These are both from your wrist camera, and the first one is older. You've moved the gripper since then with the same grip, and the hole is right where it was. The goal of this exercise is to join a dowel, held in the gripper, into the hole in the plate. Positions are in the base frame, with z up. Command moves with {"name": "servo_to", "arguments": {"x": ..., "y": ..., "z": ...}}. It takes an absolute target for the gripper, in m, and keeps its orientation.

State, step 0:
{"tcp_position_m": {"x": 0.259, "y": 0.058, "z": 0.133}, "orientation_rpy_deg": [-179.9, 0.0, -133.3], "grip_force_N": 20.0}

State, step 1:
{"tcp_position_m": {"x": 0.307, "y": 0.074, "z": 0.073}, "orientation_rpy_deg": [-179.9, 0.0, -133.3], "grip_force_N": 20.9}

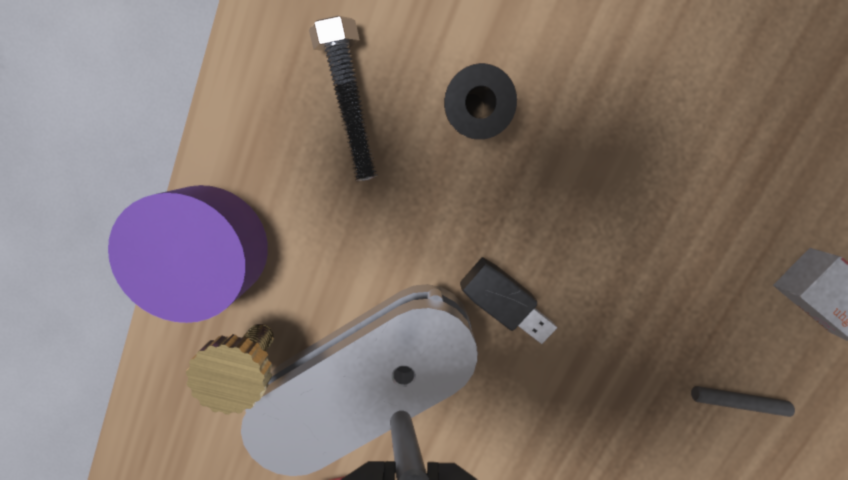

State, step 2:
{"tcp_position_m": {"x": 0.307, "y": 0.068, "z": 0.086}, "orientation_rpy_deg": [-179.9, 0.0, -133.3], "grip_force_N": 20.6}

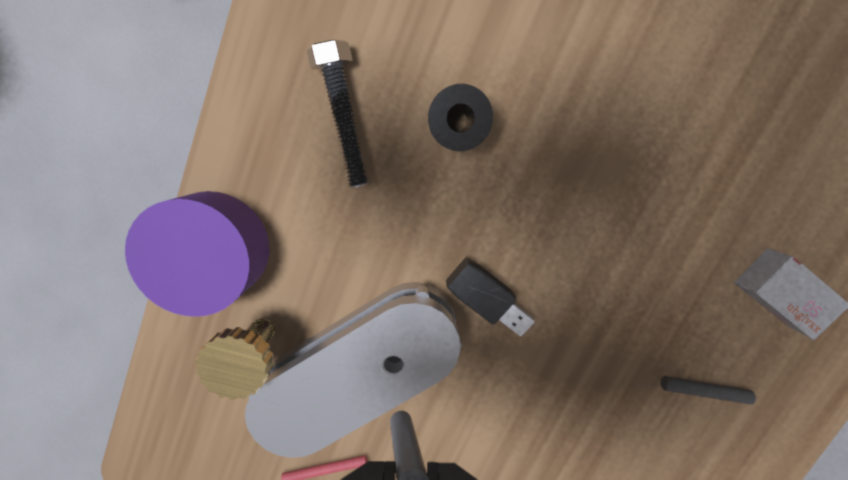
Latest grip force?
20.6 N
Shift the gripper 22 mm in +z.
{"name": "servo_to", "arguments": {"x": 0.307, "y": 0.068, "z": 0.108}}
